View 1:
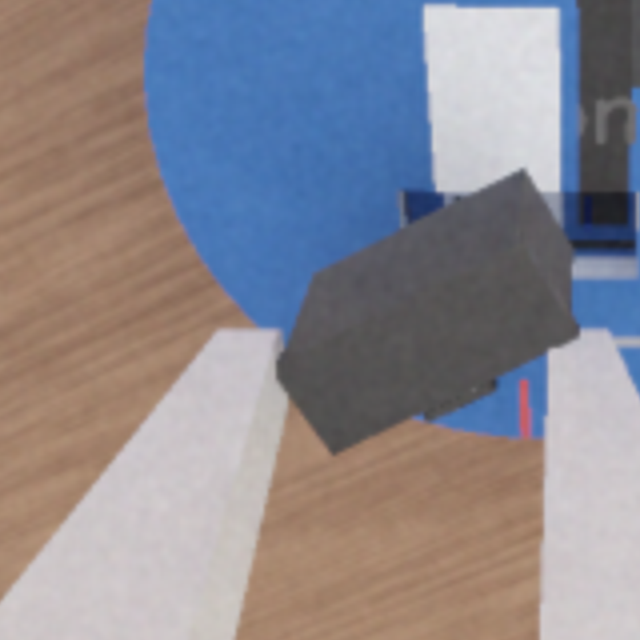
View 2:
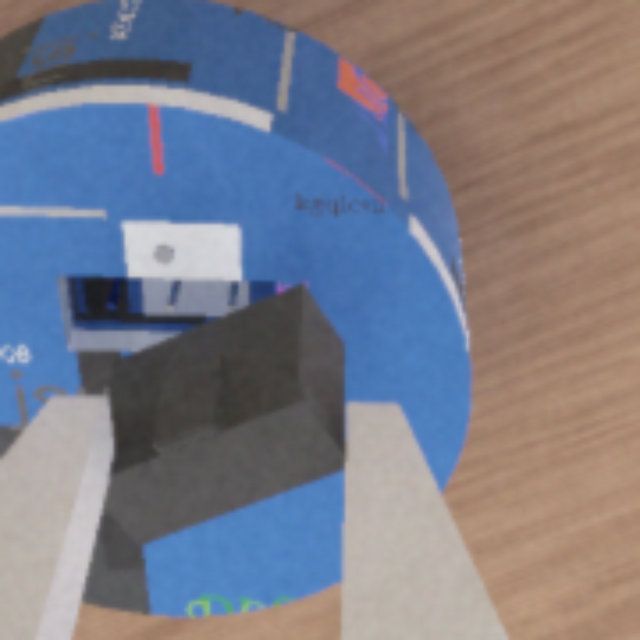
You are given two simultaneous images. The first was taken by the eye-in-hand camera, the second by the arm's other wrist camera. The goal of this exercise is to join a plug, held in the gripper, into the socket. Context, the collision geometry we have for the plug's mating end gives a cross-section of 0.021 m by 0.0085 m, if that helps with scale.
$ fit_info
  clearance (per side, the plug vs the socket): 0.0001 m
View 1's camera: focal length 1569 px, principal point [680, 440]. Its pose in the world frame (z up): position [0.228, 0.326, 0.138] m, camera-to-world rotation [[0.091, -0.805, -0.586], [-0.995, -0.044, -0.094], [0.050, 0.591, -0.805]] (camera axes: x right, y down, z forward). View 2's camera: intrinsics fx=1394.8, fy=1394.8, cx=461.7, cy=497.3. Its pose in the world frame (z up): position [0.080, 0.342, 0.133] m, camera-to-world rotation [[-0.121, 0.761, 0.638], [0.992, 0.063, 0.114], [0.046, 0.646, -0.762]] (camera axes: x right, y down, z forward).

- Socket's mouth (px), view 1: [520, 235]
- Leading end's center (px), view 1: [443, 259]
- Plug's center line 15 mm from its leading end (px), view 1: [426, 338]
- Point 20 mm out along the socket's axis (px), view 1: [512, 357]
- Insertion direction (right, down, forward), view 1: [-0.05, -0.59, 0.80]
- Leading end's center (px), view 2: [230, 350]
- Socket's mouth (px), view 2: [169, 315]
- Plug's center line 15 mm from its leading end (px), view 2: [219, 457]
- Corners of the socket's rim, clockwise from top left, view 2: [56, 275], [275, 281], [277, 354], [67, 349]
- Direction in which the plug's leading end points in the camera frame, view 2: [-0.05, -0.72, 0.70]
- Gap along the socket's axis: 5.2 mm
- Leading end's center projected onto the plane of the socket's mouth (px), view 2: [234, 321]
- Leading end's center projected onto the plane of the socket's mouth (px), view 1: [447, 230]
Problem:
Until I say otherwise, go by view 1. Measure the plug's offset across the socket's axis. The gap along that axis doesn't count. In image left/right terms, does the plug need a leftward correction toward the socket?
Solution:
No
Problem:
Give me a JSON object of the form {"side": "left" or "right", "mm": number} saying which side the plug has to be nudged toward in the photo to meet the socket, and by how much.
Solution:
{"side": "right", "mm": 6.5}
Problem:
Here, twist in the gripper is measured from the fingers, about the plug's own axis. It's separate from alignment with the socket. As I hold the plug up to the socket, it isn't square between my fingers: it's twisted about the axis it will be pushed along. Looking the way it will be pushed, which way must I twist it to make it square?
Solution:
Clockwise
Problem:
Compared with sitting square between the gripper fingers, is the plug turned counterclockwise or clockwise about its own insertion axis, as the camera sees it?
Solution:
Counterclockwise
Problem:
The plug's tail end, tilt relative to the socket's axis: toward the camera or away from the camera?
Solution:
Toward
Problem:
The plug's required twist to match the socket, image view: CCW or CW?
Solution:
CW
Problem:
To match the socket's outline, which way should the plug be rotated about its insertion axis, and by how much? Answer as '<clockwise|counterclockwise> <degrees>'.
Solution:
clockwise 28
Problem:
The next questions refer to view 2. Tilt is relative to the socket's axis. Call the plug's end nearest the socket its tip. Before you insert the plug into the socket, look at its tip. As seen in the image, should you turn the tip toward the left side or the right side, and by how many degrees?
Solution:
The right side, 2 degrees
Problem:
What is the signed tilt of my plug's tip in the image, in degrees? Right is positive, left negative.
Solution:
-2°
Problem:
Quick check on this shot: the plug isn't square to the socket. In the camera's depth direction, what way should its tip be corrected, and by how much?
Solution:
Away from the camera, 5°
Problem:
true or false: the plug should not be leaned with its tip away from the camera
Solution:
false
